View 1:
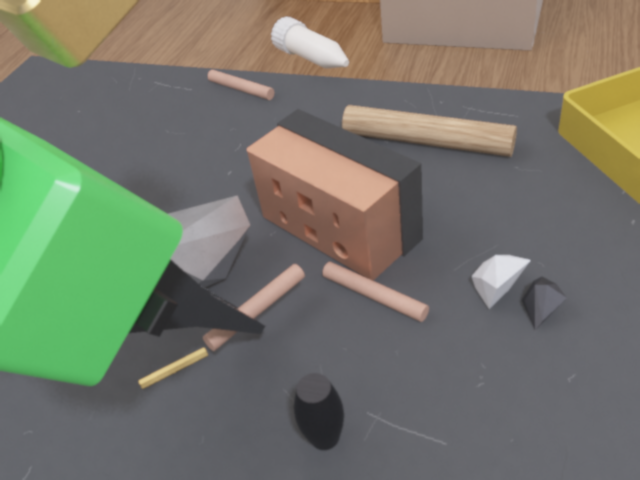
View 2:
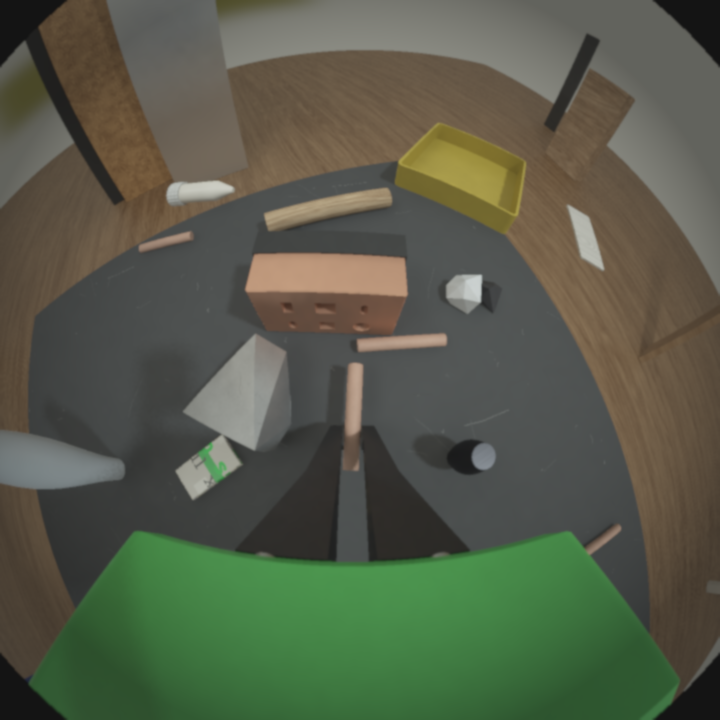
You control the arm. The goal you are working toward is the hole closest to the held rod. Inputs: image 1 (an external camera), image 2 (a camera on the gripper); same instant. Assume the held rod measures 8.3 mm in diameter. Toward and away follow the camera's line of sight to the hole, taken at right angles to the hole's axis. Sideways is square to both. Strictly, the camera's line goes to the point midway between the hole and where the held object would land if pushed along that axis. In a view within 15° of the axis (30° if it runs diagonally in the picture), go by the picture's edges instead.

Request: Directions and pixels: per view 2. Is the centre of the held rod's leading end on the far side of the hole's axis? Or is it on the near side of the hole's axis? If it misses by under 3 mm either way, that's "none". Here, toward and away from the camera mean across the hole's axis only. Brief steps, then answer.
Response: View 2: tip at (355, 365), hole at (361, 327)
View 1: tip at (298, 271), hole at (340, 250)
Let g be the gap along the axis, d the offset away from view 2's camera, and s the offset to the right in view 2
s ≈ -3.1 mm
In view 2 it looks 21.6 mm out along the axis: 0.9 g + 0.44 d = 21.6
In view 1 it looks -5.7 mm across the axis (down is positive): 0.63 d + 0.78 s = -5.7
Solving: g = 26.5 mm, d = -5.2 mm
Answer: near side
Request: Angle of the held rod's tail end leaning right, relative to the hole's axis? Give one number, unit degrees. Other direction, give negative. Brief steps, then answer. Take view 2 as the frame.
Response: Tip at (355, 365)
50 mm back along its center line: (351, 456)
If it were straight, that would be at (353, 456)
The difference has a component of 2.4 px left
At about 1.91 px/mm, that's 2.4 / 1.91 = 1.3 mm
Its tail end leans asin(1.3 / 50) = 1° that way, so its tip points right
Answer: -1
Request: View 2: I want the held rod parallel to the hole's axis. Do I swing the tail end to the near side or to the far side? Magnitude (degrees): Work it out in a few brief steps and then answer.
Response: If it were straight, the held rod would be seen about 72° from end-on
It's seen about 71° from end-on
Its tail end leans 72 - 71 = 1° to the near side, so its tip points to the far side
Answer: far side, 1°
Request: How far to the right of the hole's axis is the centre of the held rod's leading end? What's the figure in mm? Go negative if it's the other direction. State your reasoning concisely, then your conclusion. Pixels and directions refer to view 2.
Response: Tip at (355, 365), hole at (361, 327)
Gap along the axis ≈ 26.5 mm
Pushed straight in, it lands at (356, 323)
Its miss has a component of 5.2 px left
Scale that way ≈ 1.66 px/mm
Offset = 5.2 / 1.66 = 3.1 mm
Answer: -3.1
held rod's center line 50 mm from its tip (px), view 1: (221, 333)
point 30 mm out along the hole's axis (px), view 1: (299, 285)
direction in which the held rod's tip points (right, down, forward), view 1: [0.70, -0.56, 0.45]
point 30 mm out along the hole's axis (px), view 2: (361, 374)
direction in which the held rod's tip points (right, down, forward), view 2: [0.04, -0.94, 0.34]
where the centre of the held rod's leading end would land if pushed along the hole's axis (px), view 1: (334, 240)
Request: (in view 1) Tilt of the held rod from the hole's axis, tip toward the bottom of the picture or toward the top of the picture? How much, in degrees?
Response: down, 1°
